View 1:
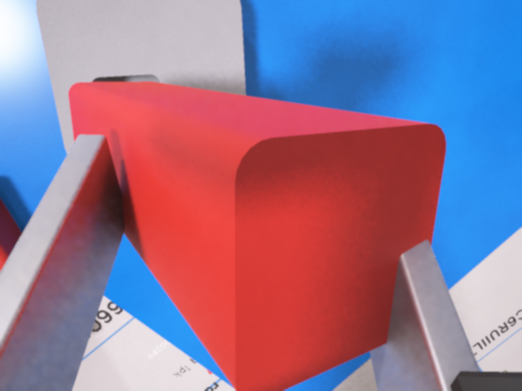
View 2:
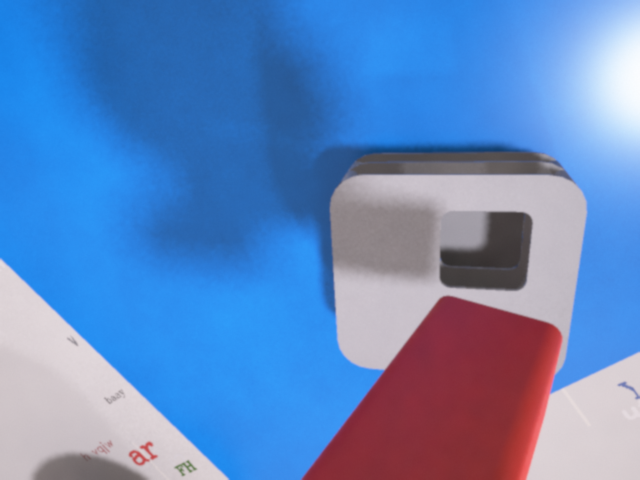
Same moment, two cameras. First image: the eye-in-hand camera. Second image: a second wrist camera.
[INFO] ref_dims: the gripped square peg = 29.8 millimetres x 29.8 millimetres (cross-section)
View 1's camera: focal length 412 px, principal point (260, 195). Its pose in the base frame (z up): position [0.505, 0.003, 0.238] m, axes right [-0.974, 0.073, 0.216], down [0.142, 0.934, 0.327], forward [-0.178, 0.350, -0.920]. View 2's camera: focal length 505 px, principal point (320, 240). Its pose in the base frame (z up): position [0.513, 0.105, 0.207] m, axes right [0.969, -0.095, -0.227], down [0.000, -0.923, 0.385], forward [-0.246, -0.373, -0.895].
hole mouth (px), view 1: (129, 109)
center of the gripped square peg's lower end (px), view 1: (121, 128)
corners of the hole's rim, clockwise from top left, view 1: (89, 77), (159, 73), (166, 138), (101, 144)
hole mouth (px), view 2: (484, 251)
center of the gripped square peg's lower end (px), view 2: (489, 359)
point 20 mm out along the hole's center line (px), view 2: (487, 276)
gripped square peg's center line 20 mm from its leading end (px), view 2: (465, 408)
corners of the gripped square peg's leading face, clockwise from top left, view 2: (437, 291), (565, 327), (542, 427), (427, 385)
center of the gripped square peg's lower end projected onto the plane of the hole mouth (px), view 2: (476, 256)
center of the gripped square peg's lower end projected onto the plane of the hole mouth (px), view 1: (134, 105)

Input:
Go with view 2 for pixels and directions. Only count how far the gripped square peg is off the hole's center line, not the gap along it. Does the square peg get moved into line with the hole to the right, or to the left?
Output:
right

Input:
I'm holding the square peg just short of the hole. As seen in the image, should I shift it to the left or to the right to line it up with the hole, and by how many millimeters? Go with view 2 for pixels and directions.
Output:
To the right, 2.7 mm

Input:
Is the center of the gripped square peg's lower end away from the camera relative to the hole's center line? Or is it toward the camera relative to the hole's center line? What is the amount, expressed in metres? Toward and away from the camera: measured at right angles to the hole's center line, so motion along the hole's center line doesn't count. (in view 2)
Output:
0.0015 m away

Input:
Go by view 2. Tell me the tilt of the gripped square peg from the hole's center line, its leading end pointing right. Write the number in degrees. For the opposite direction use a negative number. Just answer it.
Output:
18

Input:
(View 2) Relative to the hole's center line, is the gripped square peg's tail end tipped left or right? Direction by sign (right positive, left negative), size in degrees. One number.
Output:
-18

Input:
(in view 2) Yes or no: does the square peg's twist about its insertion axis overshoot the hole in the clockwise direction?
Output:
Yes

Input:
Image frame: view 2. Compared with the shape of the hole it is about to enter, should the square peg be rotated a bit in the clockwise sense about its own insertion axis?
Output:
No
